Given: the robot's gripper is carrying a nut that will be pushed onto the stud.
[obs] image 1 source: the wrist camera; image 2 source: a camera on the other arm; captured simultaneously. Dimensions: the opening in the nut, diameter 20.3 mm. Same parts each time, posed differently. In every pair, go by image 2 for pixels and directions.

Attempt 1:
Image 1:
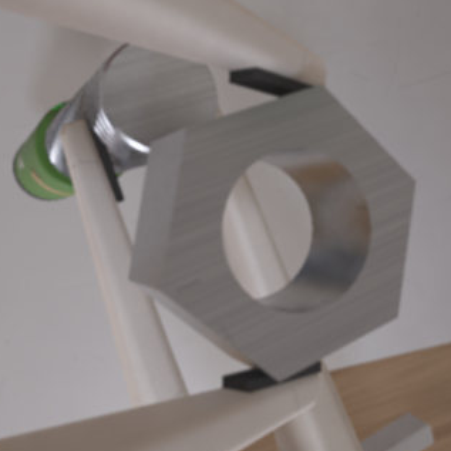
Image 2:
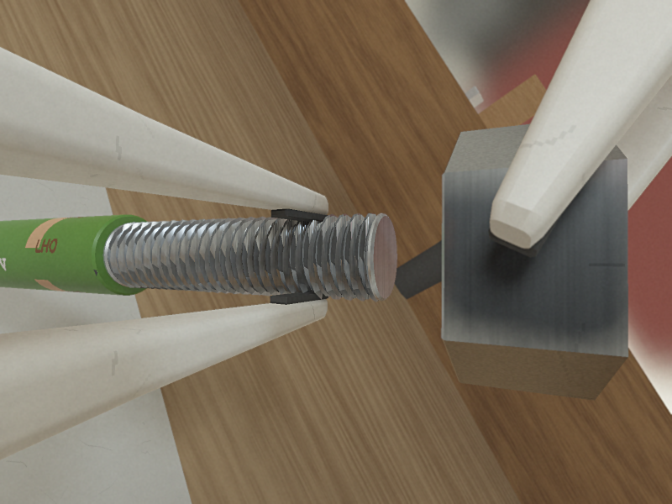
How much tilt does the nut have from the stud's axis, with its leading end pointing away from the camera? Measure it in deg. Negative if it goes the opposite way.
0
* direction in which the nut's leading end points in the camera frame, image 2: [-0.91, 0.00, 0.40]
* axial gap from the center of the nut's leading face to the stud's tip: 17.8 mm

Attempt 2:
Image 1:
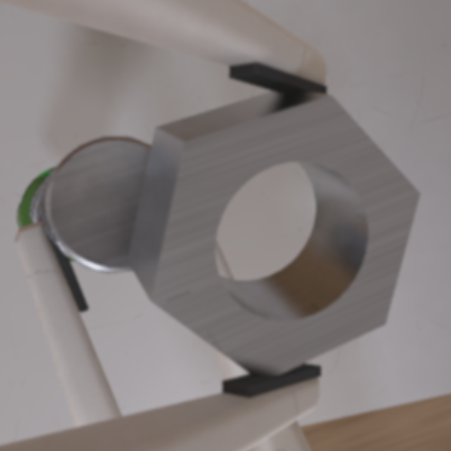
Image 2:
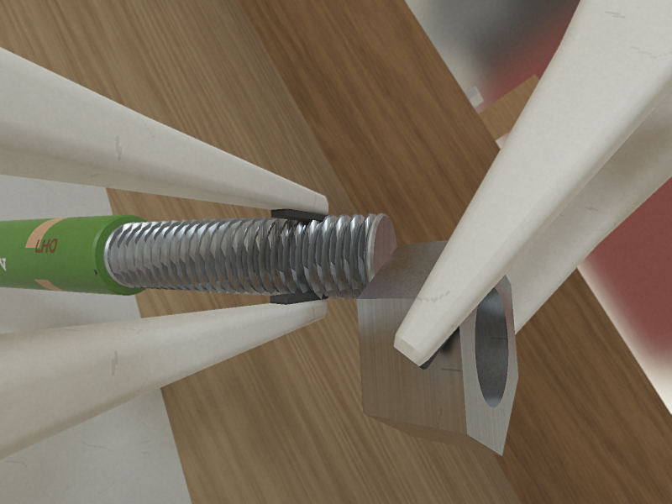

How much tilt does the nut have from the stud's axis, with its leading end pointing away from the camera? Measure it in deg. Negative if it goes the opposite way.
13
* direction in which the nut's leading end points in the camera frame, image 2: [-0.80, 0.08, 0.59]
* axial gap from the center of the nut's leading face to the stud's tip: 5.7 mm
